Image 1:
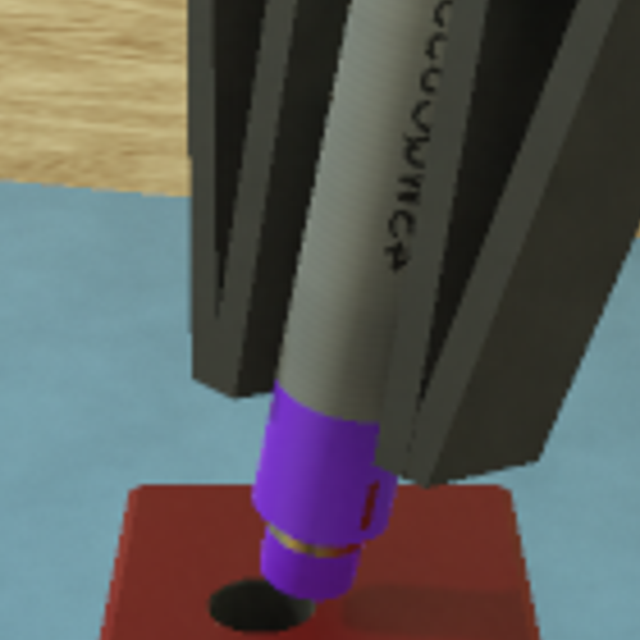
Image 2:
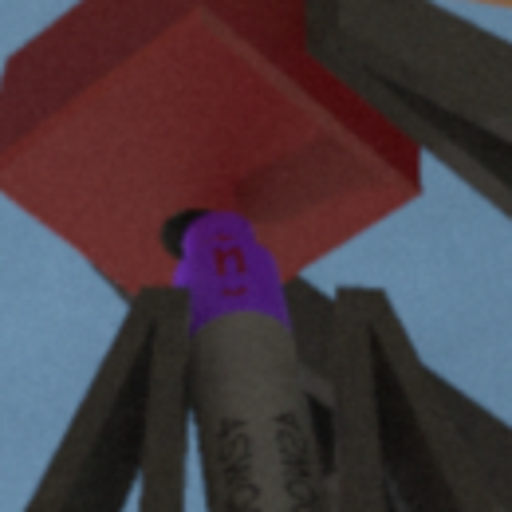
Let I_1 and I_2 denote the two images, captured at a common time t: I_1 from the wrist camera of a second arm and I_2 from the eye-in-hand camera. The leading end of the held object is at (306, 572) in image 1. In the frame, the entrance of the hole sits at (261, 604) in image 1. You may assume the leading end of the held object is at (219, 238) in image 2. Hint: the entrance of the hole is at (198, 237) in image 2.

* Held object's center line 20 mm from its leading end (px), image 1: (369, 277)
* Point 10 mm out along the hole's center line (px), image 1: (260, 454)
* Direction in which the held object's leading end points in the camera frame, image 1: [-0.18, 0.92, 0.36]
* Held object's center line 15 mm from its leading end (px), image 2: (243, 372)
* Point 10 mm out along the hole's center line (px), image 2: (189, 329)
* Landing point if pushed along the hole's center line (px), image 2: (220, 220)
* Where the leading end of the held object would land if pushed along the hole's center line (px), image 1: (306, 603)
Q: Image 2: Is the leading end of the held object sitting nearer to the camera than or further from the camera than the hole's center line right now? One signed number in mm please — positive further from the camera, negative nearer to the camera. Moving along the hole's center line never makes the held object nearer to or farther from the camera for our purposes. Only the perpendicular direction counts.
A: -2.1
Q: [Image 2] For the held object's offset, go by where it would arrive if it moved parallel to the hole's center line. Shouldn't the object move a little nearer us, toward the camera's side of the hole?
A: No
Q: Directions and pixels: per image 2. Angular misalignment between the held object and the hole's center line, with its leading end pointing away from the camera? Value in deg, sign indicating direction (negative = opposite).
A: 5
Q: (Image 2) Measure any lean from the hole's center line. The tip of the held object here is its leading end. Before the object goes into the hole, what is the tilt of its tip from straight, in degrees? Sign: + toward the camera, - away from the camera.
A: -5°
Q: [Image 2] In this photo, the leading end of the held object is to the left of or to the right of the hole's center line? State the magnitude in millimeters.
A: 1.7 mm right
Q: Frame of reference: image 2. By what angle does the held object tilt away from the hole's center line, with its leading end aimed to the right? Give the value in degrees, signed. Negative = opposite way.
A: -10
